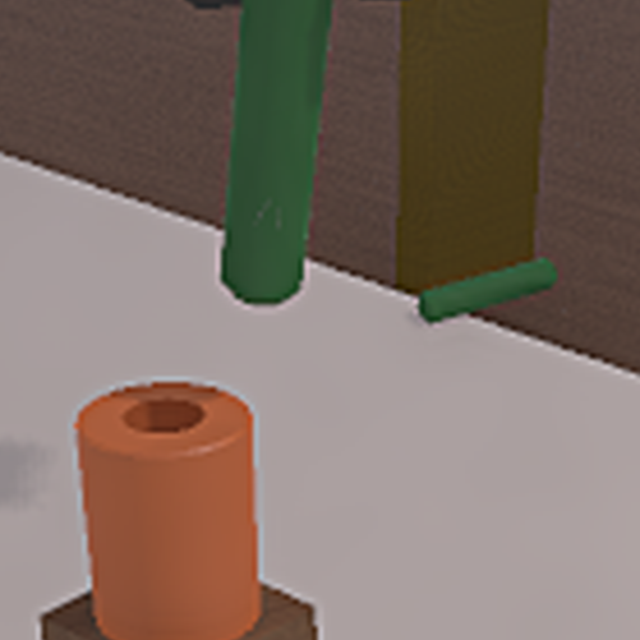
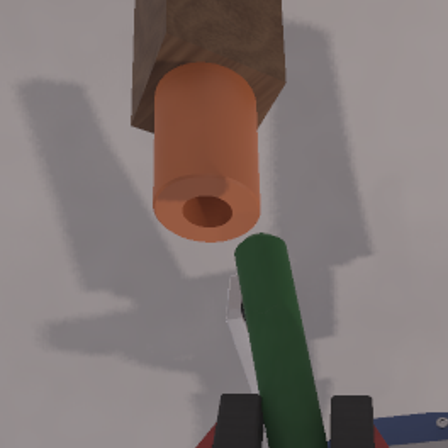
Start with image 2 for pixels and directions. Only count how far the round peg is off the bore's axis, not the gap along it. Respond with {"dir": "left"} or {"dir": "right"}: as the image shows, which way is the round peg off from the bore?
{"dir": "right"}
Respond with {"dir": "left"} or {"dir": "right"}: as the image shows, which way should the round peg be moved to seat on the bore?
{"dir": "left"}
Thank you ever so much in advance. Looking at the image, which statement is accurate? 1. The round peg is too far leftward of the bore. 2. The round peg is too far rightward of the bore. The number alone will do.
2
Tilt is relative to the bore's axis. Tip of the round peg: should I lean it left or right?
Right.
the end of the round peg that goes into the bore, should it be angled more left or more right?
right
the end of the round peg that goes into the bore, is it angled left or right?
left
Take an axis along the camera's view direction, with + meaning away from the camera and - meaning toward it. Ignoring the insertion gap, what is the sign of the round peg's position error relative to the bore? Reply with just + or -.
-
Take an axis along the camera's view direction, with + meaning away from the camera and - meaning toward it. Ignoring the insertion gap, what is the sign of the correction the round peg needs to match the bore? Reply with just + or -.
+
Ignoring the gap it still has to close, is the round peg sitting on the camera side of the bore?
Yes
